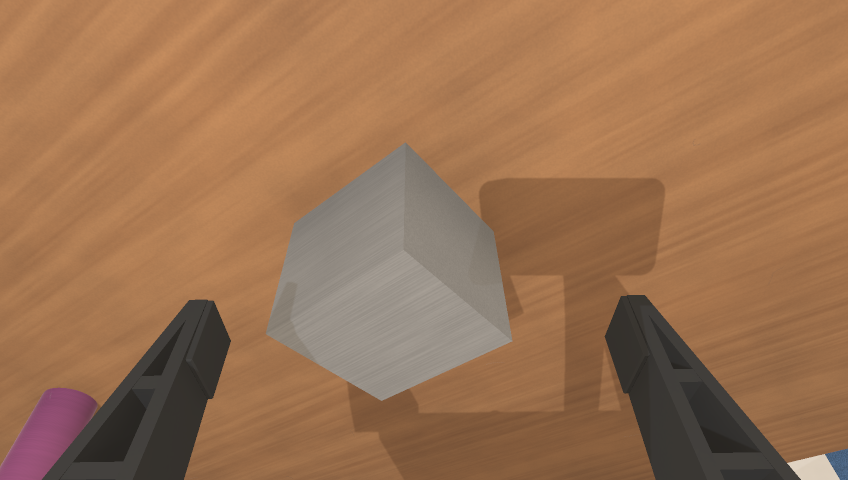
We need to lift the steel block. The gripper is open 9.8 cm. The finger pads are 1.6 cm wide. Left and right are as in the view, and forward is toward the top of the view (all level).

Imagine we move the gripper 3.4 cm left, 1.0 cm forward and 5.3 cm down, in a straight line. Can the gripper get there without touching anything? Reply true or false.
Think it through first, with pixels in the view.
Path of the gripper's tip: [418, 318] to [308, 166]
Height above the table: 7.4 cm to 2.2 cm
Nothing is in the way.
Answer: true

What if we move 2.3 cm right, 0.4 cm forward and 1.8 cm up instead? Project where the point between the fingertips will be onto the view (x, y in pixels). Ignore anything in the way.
[520, 369]

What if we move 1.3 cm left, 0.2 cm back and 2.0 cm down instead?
[373, 267]

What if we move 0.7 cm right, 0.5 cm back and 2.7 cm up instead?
[451, 428]

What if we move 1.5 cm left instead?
[358, 319]
